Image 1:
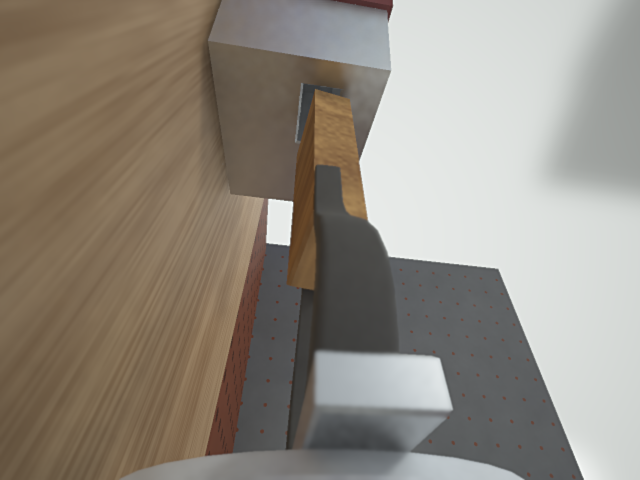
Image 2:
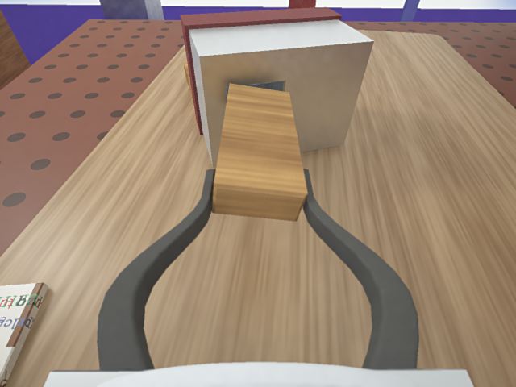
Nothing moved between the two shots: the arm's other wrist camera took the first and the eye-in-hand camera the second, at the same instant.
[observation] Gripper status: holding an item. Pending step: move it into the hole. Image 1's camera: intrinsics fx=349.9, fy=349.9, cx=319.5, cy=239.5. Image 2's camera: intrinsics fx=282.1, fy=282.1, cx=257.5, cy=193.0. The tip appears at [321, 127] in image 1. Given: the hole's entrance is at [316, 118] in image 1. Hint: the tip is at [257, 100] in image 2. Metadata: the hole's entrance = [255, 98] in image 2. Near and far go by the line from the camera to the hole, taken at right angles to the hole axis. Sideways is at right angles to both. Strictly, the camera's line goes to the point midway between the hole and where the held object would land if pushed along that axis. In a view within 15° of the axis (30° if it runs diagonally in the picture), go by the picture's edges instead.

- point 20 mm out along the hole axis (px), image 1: [314, 149]
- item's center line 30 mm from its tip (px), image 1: [322, 162]
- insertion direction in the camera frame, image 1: [0.05, -0.87, 0.48]
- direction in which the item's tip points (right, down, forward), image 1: [0.00, -0.71, 0.71]
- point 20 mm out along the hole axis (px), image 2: [265, 115]
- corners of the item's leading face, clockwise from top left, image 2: [231, 84], [286, 93], [281, 114], [229, 106]
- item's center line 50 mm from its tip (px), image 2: [257, 151]
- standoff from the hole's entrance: 6.6 mm
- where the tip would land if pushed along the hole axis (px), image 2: [254, 95]
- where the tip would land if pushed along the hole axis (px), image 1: [322, 117]
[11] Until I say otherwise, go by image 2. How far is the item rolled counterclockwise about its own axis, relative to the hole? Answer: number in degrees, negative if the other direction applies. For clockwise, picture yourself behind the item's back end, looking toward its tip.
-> -8
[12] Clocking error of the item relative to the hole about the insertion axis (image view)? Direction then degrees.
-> CW 8 deg
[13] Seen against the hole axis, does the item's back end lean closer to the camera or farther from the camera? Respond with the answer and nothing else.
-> closer
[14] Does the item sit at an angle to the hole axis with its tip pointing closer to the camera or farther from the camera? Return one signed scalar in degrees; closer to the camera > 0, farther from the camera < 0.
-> -9
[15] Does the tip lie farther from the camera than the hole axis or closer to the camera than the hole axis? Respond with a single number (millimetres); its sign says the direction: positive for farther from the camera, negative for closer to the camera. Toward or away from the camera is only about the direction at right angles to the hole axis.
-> -2.7
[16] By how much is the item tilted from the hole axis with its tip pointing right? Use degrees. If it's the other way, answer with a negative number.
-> 14
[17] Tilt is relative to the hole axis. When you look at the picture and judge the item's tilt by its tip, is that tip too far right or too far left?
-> The tip is too far right.
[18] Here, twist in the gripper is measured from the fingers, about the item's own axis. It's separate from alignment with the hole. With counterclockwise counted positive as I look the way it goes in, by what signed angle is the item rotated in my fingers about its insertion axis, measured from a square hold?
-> -9°
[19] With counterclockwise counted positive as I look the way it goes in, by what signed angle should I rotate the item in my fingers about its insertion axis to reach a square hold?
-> 9°
